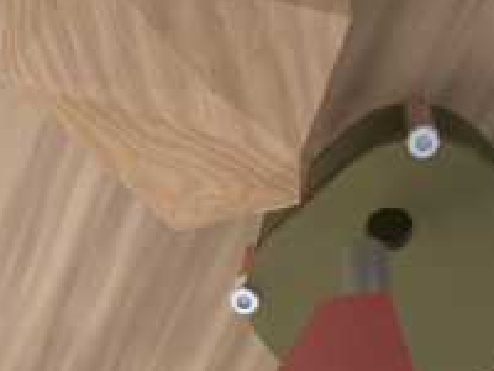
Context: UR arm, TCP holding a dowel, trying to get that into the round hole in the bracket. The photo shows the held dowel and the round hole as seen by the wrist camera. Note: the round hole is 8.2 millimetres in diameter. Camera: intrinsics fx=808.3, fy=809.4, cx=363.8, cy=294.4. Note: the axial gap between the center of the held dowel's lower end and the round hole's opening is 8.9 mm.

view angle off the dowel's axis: 26°
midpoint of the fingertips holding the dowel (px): [364, 333]
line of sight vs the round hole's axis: 24°

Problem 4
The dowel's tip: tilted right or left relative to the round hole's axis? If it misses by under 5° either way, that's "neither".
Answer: neither
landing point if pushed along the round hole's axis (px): [367, 235]
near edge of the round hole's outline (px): [389, 208]
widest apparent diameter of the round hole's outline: 47 px
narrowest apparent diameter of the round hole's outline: 43 px

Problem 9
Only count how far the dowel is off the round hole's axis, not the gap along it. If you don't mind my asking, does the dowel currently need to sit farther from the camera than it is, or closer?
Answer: closer

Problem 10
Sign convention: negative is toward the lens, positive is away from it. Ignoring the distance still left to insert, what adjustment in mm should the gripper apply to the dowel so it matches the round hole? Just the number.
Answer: -0.8
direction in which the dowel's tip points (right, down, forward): [0.00, -0.48, 0.88]

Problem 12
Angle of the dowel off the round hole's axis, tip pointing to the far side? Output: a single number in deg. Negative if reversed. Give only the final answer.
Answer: 0

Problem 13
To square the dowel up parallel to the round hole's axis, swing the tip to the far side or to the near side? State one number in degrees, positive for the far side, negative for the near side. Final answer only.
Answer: 0
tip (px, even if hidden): [368, 257]
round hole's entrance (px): [390, 230]
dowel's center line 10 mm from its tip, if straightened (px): [368, 285]
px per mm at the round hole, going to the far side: 5.3
